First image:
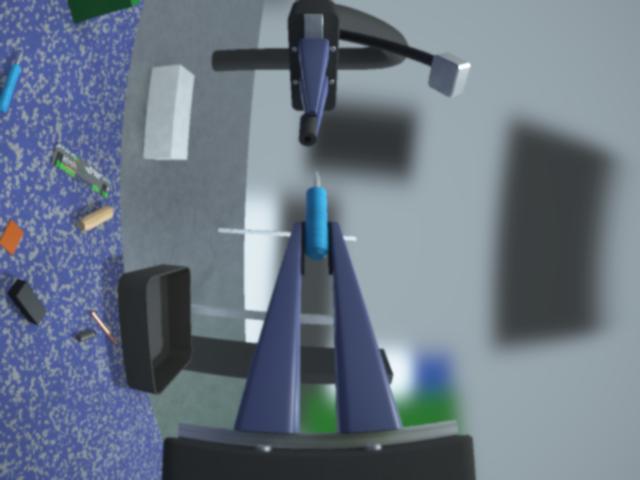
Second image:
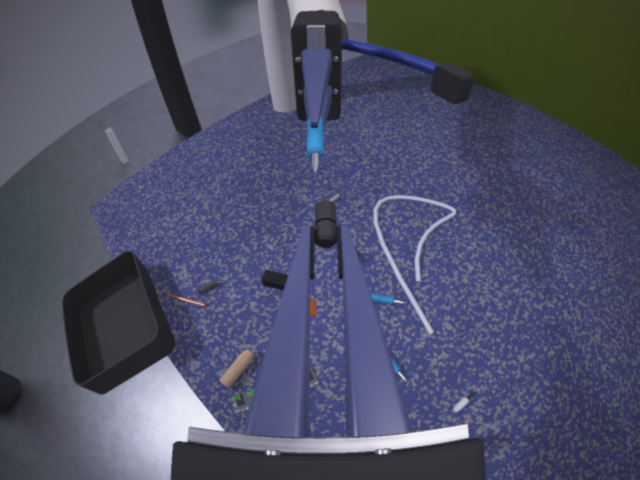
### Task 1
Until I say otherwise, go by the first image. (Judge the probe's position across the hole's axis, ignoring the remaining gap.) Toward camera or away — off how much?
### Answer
5.3 mm away from the camera.
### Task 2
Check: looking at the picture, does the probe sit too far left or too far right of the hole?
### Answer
Too far right
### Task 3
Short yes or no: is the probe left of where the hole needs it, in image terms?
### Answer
No
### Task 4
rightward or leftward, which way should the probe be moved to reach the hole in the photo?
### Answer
leftward
